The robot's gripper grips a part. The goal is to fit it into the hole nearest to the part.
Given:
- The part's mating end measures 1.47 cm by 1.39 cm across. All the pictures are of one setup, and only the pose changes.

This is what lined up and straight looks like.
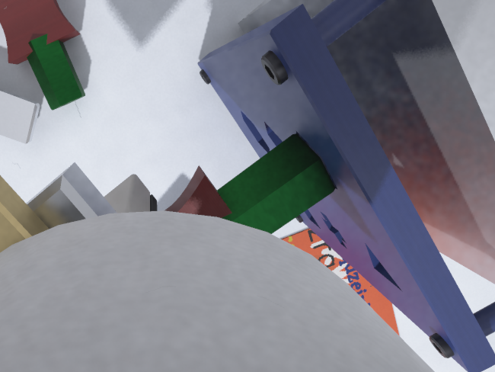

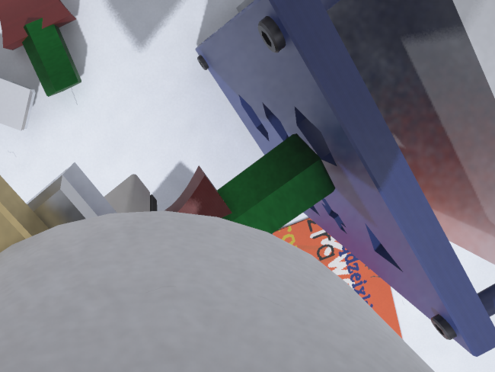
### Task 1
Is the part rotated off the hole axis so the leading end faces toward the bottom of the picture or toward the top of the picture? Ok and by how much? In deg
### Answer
0.0°

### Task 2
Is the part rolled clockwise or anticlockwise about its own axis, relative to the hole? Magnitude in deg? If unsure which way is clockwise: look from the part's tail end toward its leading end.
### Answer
0.0°

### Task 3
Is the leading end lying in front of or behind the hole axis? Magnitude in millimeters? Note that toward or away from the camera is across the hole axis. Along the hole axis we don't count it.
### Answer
Behind, 1.8 mm

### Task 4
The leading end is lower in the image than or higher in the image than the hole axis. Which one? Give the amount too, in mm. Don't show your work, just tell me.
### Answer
Lower, 4.1 mm

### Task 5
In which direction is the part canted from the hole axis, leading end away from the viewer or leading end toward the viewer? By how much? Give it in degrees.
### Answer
0.0°
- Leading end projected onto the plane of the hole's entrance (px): (323, 155)
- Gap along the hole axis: 2.2 mm

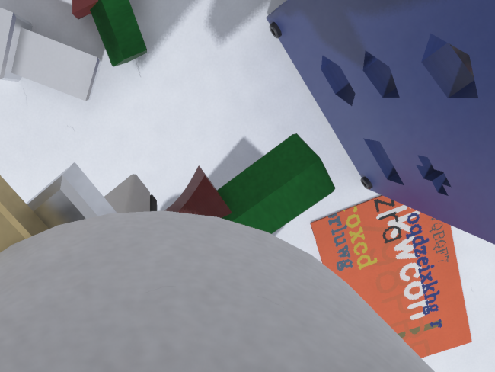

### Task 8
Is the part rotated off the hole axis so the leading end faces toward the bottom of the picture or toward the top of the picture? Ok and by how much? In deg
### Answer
0.0°

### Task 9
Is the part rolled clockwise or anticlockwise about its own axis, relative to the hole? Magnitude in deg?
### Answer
Clockwise, 2.1°

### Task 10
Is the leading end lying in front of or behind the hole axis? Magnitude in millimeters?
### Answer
Behind, 2.2 mm

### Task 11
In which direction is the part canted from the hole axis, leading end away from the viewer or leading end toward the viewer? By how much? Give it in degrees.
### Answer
0.0°
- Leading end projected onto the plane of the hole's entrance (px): (441, 71)
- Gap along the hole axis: 28.3 mm

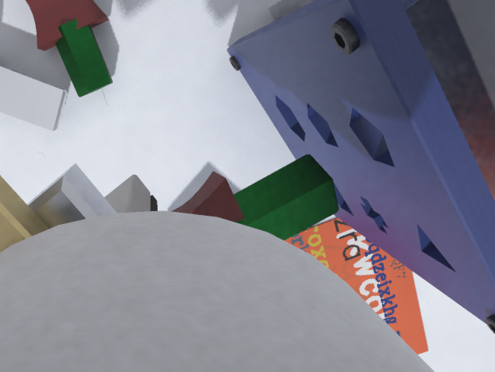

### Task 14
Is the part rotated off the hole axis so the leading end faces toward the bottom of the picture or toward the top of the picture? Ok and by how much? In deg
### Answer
Down, 6.7°

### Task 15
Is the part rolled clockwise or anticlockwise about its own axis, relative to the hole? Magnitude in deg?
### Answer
0.0°

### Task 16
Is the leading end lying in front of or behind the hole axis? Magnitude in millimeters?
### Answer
Behind, 5.8 mm

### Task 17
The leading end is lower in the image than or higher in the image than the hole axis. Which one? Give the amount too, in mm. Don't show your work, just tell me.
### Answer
Lower, 1.8 mm

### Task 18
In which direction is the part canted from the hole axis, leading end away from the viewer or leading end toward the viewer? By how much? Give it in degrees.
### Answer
Away, 9.4°
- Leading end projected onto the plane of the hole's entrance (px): (368, 150)
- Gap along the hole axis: 11.7 mm

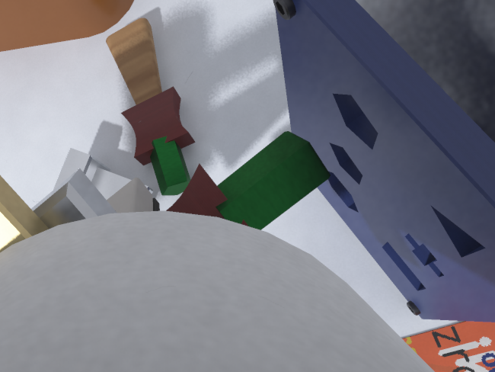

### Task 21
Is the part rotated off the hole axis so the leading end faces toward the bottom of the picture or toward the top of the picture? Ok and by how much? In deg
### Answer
Up, 2.1°

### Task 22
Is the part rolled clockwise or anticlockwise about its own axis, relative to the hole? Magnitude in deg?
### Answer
Clockwise, 15.2°

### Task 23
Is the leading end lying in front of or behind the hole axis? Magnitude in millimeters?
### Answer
Behind, 1.6 mm

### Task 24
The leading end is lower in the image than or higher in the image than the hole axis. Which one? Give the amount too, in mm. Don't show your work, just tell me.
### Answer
Lower, 0.5 mm

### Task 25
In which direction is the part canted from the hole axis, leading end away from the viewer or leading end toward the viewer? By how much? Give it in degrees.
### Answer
Away, 4.8°
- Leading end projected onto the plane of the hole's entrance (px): (355, 123)
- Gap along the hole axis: 11.3 mm
